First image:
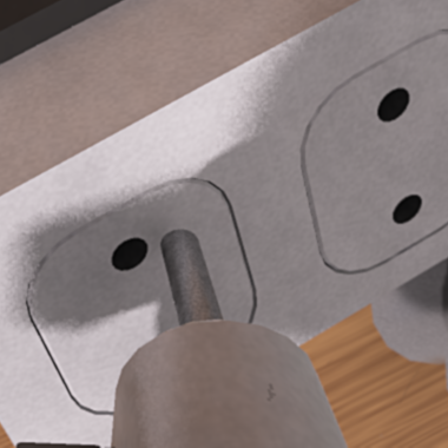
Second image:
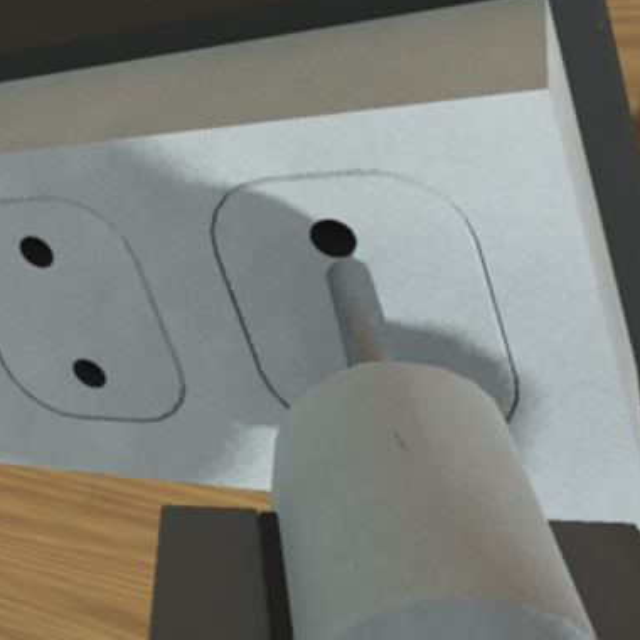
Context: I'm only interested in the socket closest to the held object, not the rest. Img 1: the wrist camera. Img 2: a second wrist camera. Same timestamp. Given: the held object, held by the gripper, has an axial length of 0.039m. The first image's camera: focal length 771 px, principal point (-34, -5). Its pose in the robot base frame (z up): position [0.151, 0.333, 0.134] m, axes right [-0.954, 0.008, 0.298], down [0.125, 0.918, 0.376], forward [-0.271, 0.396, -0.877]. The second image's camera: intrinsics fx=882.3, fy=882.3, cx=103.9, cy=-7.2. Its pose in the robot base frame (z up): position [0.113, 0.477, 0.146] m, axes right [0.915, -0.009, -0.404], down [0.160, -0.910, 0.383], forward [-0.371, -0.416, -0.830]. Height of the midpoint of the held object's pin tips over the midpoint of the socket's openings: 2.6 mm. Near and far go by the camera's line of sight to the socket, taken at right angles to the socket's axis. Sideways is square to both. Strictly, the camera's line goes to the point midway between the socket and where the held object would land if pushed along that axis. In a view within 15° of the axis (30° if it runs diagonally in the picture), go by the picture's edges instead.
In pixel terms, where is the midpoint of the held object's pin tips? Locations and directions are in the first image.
(171, 302)

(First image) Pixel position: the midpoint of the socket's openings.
(149, 304)

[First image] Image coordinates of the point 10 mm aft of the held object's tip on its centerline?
(188, 373)

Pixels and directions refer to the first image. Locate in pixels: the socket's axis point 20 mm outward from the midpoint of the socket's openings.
(249, 447)

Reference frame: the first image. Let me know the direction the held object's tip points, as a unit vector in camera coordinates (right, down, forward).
[0.06, -0.41, 0.91]

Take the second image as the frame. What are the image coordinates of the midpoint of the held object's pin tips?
(338, 342)

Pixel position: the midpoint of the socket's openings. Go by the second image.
(357, 313)

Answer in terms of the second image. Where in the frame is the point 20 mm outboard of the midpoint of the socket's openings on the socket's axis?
(319, 470)

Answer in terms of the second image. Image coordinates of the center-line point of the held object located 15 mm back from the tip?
(369, 471)

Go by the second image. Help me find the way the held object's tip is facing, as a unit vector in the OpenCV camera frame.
[0.06, -0.41, 0.91]

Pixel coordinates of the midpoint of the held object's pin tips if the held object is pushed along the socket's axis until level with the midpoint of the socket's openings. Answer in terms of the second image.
(343, 325)

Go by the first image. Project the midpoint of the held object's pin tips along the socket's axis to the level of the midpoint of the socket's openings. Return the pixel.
(160, 287)

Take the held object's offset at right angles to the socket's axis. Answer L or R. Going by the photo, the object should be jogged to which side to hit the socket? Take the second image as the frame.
R

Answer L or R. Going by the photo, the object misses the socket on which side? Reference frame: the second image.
L

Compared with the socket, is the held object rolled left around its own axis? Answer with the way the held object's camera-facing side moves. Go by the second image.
no

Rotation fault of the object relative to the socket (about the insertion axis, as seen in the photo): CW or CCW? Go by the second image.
CW

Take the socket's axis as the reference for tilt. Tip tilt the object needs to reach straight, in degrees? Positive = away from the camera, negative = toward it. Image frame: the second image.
-2°

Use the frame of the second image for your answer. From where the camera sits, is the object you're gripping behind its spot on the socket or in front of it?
Behind

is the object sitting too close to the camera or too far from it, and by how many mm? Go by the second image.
too far from the camera, 2.4 mm

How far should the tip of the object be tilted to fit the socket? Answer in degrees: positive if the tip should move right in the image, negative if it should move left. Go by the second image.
+20°

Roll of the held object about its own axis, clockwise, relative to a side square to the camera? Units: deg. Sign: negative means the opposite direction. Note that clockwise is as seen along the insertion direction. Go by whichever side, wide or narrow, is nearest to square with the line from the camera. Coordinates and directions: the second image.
15
